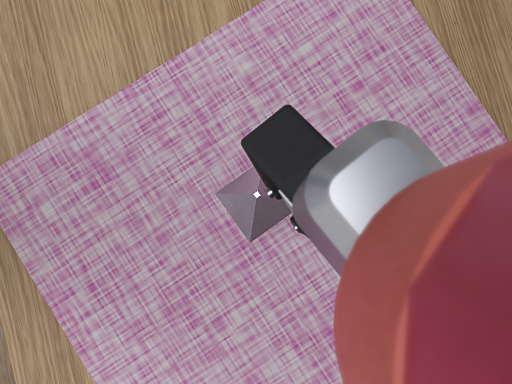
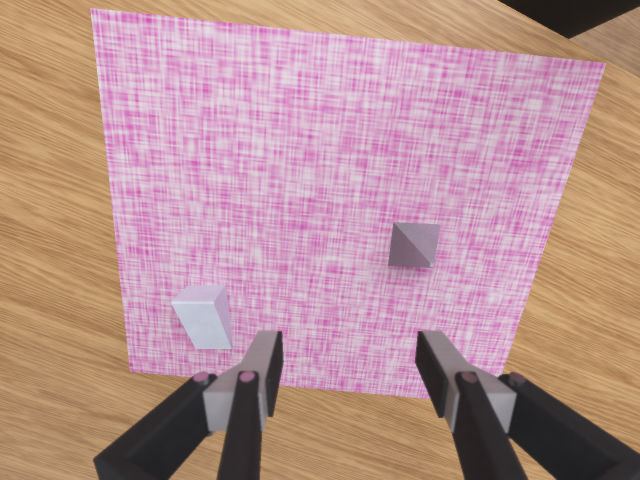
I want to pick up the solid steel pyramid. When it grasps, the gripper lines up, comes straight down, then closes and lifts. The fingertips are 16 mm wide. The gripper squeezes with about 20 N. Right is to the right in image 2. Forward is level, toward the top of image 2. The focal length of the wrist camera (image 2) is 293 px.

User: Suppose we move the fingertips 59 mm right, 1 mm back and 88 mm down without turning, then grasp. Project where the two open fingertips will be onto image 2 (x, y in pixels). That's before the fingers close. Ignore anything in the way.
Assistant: (382, 269) and (462, 269)

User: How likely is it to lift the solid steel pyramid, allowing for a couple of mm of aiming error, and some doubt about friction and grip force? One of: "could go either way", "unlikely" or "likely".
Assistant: likely

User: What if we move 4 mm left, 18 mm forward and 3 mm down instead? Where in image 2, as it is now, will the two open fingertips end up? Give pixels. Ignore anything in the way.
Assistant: (273, 305) and (408, 305)

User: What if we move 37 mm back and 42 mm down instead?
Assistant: (294, 354) and (389, 354)
